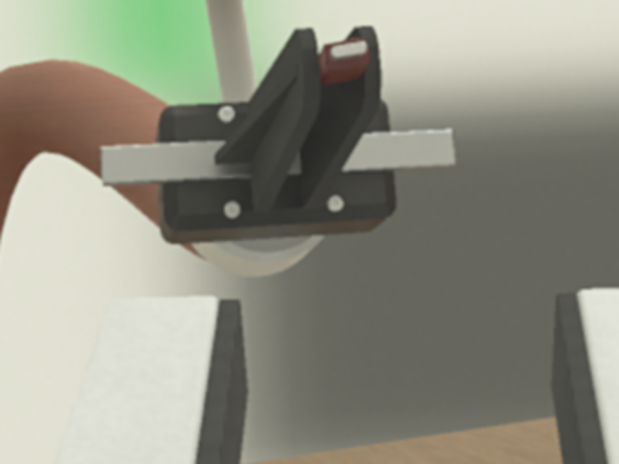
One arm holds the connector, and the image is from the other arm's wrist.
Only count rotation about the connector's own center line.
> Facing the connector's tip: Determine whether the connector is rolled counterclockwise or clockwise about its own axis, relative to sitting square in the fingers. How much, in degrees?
7° counterclockwise
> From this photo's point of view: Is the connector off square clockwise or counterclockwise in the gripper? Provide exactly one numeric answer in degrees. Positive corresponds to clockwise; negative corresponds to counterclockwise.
-7
